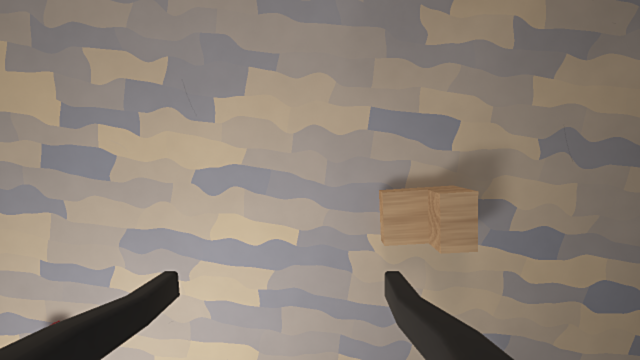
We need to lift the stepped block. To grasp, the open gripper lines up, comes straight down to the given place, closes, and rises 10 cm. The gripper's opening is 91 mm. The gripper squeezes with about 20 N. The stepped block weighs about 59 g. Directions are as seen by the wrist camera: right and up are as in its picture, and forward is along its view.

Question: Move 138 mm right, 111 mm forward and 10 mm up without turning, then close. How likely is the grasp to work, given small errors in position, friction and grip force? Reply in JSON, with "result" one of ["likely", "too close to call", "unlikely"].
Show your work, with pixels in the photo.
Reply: Open fingertips: (400, 218) and (499, 218)
Their height above the table: 22 mm
Way in: clear.
The fingers overlap it by 17 mm from their tips.
Width at the pads: 31 mm
Once gripped, the pads press on it head-on.
Weight: about 59 g
Center of mass: (431, 216), 12 mm horizontally from the middle of where it's gripped
The pads can hold that.
Answer: {"result": "likely"}

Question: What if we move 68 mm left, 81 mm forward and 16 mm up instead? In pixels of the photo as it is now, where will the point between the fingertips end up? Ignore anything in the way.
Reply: (212, 218)

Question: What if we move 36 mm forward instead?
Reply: (290, 256)

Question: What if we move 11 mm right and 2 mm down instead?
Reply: (305, 290)

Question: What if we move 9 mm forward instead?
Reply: (283, 275)

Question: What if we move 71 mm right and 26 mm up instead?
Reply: (442, 225)

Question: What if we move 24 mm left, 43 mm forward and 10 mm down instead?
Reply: (254, 269)
